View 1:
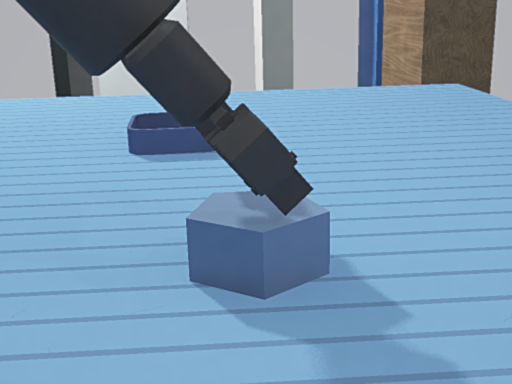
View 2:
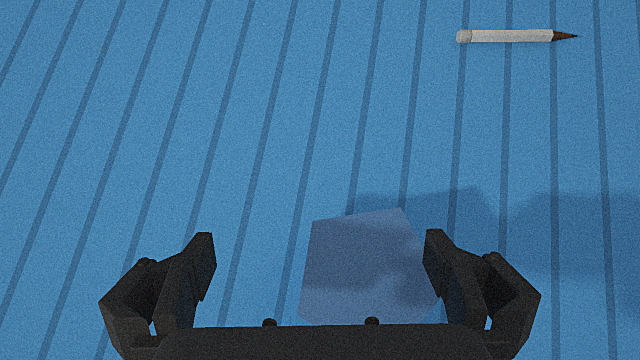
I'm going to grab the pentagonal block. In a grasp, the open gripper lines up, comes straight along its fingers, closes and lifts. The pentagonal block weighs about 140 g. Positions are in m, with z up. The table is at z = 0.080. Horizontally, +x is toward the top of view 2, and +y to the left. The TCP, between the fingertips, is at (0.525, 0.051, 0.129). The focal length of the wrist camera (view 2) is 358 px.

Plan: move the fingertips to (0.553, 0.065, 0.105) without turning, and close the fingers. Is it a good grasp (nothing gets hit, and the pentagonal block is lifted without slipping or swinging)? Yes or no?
No

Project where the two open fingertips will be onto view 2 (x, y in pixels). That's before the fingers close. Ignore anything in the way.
(207, 204) and (386, 201)

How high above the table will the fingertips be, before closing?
0.025 m

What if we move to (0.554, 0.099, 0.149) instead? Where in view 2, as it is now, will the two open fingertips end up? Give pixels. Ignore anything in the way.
(109, 182) and (331, 179)

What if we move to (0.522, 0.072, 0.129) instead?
(173, 255) and (383, 251)

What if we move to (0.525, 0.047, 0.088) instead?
(241, 255) and (412, 252)

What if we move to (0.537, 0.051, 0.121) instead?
(220, 227) and (417, 224)

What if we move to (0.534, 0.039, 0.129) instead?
(241, 230) and (447, 227)

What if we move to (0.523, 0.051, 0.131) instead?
(213, 252) and (425, 248)

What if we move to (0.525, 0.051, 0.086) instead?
(234, 255) and (404, 252)

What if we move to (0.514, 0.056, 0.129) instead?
(203, 270) and (416, 267)
